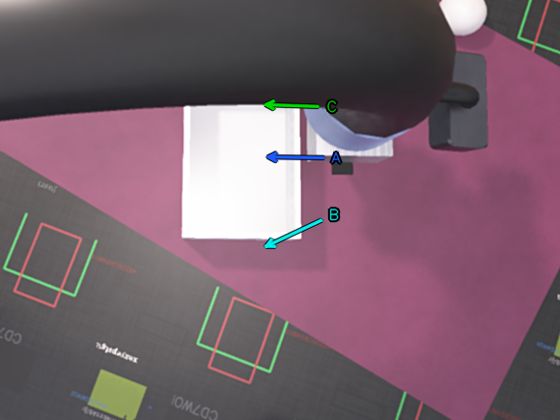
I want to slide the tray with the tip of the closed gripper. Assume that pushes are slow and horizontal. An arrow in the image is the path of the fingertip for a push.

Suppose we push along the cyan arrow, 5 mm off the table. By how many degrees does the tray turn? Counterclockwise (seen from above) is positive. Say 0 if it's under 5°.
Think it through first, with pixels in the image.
The push goes from (321, 220) to (266, 246).
In the image, it goes mostly left.
The center of mass is at (238, 157).
The push's line passes below the center of mass.
Pushing left, below the center of mass, turns it clockwise.
Answer: -21
